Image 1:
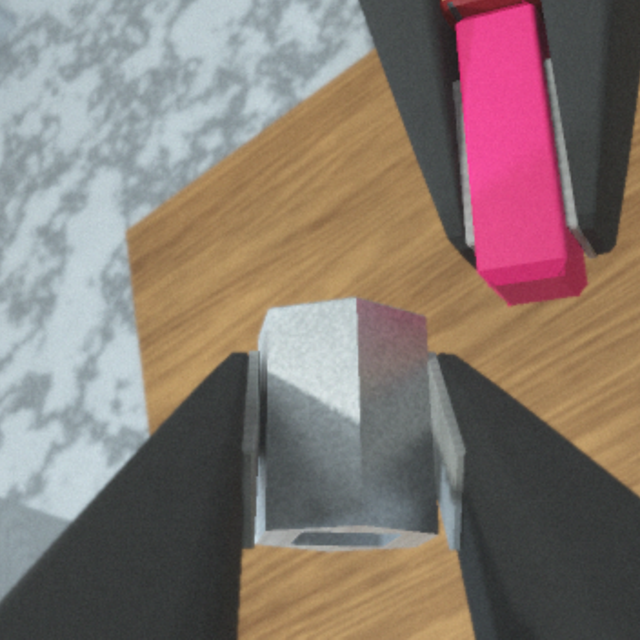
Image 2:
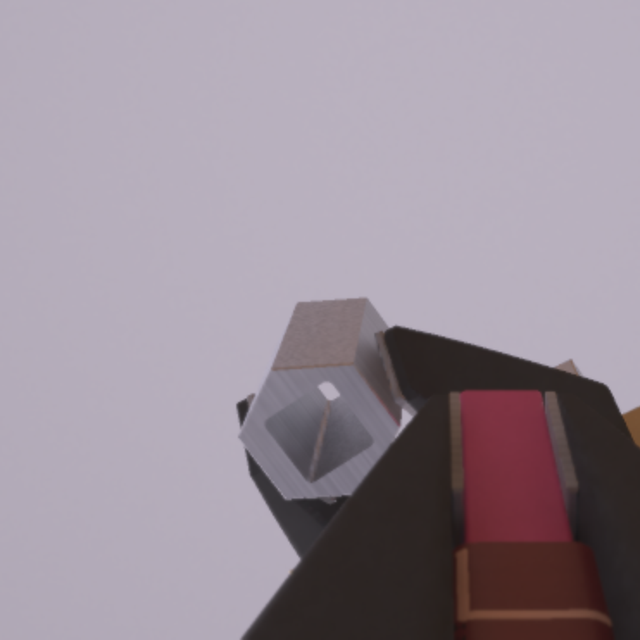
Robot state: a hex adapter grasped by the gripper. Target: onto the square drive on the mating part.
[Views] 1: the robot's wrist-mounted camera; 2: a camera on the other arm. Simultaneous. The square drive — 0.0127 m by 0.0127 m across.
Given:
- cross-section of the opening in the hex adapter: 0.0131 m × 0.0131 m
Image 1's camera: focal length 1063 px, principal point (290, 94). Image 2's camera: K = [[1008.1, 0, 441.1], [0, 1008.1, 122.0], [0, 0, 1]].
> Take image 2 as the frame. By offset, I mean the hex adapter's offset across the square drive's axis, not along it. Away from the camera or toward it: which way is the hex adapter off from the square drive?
away

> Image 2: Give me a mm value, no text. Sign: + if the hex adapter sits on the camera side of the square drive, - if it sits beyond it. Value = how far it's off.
-4.3

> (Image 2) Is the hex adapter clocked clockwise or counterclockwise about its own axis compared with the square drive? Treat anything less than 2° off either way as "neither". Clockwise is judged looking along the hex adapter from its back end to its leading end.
Clockwise

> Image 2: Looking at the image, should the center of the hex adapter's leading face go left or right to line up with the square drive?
Right

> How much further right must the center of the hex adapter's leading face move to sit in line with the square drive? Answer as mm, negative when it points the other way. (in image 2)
+28.4
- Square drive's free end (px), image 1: (534, 291)
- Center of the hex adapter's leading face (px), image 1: (339, 325)
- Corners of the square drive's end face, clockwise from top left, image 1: (486, 285), (563, 273), (581, 297), (508, 307)
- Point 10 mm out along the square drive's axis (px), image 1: (543, 363)
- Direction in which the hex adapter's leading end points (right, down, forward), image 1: [0.00, -0.87, 0.50]
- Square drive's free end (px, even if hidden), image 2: (499, 423)
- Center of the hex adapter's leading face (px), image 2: (319, 432)
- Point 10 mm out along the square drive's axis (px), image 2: (496, 394)
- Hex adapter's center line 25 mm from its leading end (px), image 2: (335, 366)
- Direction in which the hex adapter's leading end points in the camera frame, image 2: [0.00, 0.18, -0.98]
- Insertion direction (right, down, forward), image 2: [0.00, 0.18, -0.98]
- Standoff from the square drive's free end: 1.5 mm
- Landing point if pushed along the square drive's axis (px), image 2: (317, 437)
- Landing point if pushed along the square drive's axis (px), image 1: (339, 315)
